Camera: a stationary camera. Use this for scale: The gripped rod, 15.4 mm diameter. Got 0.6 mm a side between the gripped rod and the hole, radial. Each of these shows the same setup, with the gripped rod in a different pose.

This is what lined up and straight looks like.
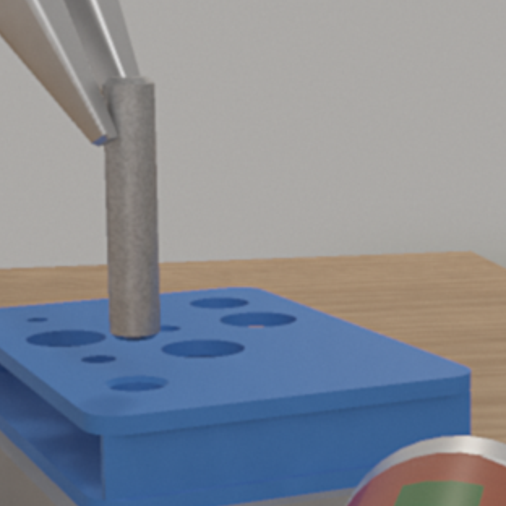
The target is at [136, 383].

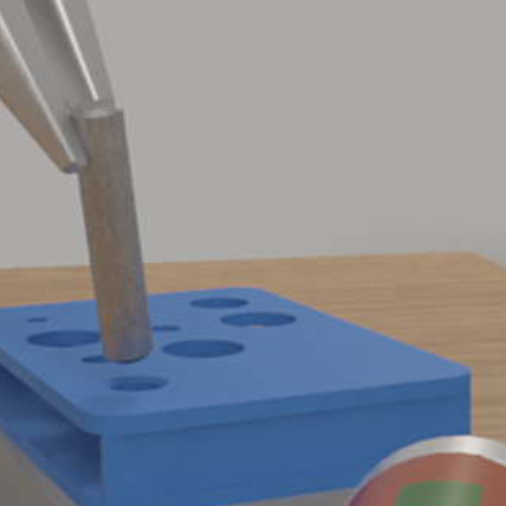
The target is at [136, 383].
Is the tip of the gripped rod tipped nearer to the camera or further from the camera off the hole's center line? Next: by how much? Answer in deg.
further, 11°
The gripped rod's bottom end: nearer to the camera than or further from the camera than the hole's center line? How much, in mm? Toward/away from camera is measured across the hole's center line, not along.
nearer, 2.9 mm
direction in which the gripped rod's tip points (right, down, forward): [0.12, 0.94, 0.32]
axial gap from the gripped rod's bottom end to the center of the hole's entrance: 9.2 mm

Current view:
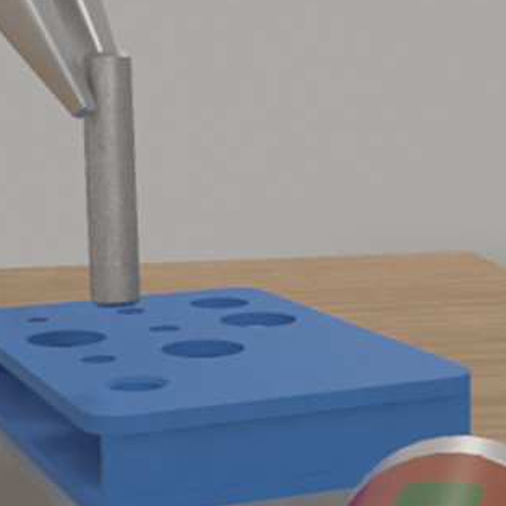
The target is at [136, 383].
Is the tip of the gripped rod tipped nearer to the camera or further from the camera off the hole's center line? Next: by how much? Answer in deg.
nearer, 5°
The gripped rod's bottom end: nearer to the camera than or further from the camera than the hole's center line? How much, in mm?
further, 12.4 mm
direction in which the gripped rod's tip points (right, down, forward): [0.04, 1.00, 0.04]
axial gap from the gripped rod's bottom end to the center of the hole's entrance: 21.5 mm

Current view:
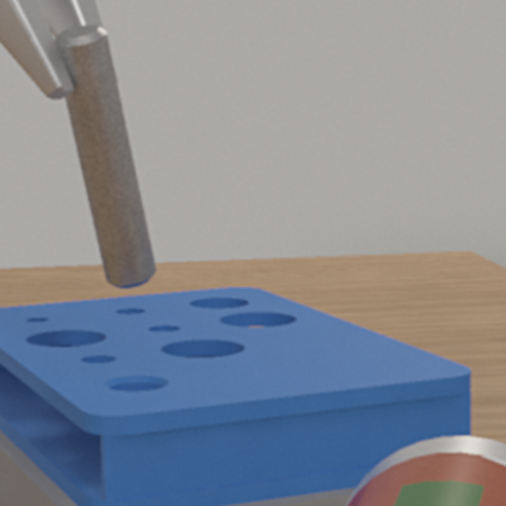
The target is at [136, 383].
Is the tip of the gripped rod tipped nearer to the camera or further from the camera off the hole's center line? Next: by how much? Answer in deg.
further, 15°
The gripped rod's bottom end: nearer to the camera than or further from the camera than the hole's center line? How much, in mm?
further, 0.1 mm
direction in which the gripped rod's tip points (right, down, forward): [0.19, 0.91, 0.38]
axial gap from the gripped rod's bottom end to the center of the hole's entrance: 31.6 mm

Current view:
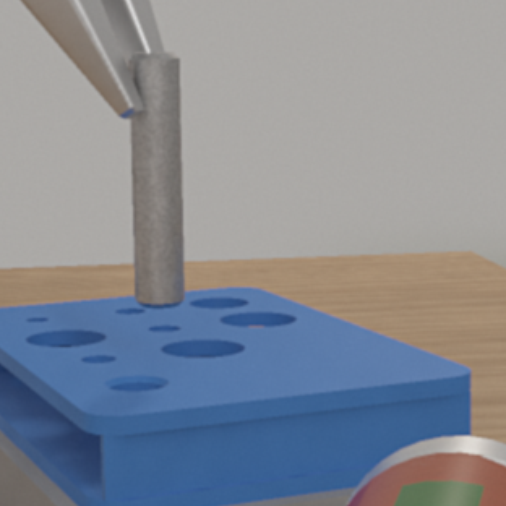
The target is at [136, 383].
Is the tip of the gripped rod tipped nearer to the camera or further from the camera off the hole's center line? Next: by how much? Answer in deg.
0°
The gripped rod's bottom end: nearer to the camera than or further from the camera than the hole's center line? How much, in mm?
further, 14.9 mm
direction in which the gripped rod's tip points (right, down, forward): [0.02, 0.99, 0.13]
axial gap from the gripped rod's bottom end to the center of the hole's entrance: 20.9 mm

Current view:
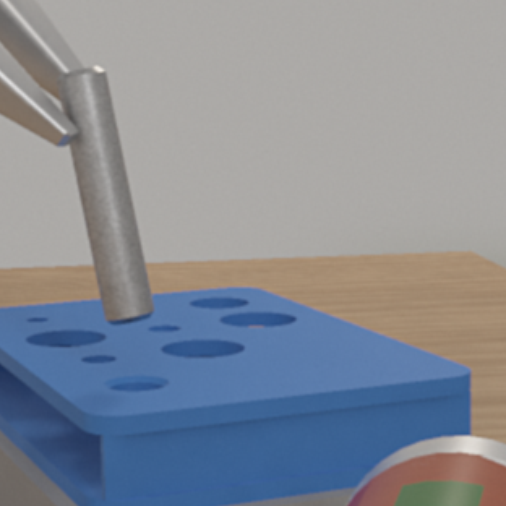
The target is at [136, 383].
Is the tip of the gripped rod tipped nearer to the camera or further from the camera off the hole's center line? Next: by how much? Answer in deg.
nearer, 6°
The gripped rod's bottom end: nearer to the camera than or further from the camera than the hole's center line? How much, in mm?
further, 7.3 mm
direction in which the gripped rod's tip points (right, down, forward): [0.20, 0.98, 0.02]
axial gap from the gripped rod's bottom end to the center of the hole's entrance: 17.6 mm
